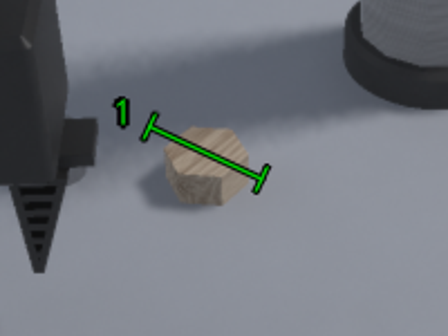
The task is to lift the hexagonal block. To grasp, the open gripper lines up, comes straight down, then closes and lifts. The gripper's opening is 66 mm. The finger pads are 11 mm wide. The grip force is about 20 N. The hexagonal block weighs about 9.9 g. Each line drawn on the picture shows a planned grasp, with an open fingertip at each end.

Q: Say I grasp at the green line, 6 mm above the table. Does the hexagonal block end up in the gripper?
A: Yes
